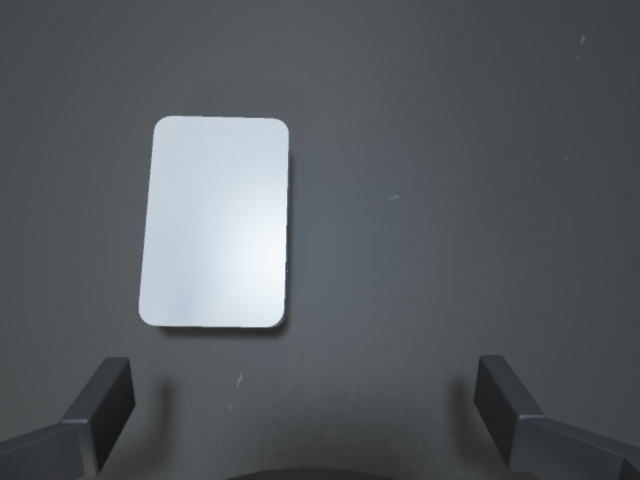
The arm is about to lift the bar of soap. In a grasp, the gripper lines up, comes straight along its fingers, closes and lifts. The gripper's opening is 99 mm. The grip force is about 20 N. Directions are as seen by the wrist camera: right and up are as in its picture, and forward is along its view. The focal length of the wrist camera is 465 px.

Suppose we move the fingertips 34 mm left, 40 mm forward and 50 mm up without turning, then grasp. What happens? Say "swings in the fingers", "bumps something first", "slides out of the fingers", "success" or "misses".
success
